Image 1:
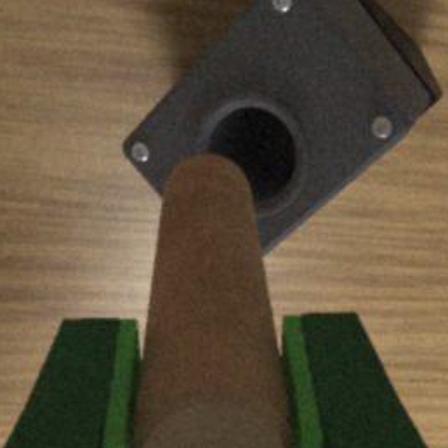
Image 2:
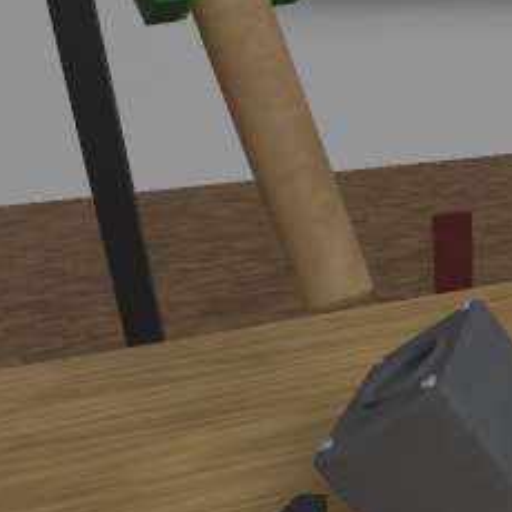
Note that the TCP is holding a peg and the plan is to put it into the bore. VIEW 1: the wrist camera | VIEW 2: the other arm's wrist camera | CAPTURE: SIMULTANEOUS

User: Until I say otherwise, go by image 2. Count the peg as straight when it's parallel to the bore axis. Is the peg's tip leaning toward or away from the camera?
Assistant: It's leaning toward the camera.
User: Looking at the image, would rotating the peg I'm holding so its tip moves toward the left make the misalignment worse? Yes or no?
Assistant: Yes
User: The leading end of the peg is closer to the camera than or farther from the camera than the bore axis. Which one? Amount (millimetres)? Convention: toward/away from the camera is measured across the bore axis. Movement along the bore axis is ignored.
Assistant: 4.7 mm closer
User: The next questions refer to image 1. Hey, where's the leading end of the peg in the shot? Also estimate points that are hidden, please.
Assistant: [207, 197]
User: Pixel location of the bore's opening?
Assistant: [249, 157]
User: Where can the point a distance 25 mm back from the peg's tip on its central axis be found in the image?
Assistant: [208, 233]
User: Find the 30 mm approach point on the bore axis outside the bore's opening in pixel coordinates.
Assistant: [212, 183]
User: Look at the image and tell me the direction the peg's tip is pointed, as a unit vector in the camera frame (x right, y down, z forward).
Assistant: [-0.02, -0.55, 0.84]
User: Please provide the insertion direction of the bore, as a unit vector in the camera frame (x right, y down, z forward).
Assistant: [0.31, -0.48, 0.82]
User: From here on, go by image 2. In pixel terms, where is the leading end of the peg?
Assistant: [340, 303]
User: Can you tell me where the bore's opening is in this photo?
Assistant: [399, 368]
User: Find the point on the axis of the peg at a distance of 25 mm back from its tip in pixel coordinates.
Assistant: [309, 217]
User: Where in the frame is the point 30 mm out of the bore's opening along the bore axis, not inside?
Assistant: [334, 288]
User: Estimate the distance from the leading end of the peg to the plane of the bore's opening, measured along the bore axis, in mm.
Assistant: 26.2
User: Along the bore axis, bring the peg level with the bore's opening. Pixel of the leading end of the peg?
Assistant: [398, 373]
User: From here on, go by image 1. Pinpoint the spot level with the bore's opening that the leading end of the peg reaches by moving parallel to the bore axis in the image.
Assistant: [239, 173]
